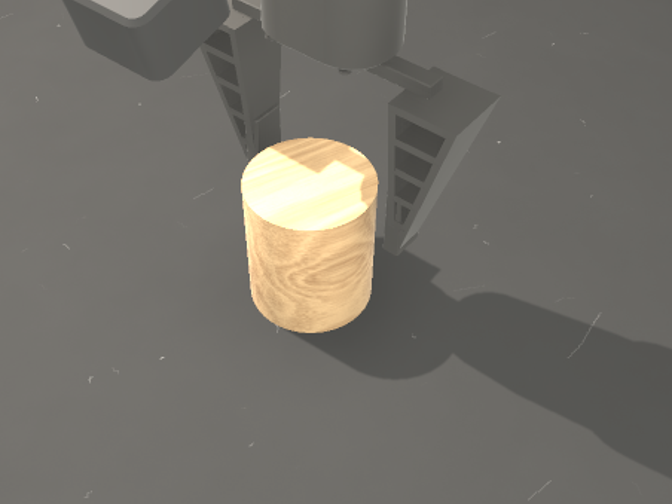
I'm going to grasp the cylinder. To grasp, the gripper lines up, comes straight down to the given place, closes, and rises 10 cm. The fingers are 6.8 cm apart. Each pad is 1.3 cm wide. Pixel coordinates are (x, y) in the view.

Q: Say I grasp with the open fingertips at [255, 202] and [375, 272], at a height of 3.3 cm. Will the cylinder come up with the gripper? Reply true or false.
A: true
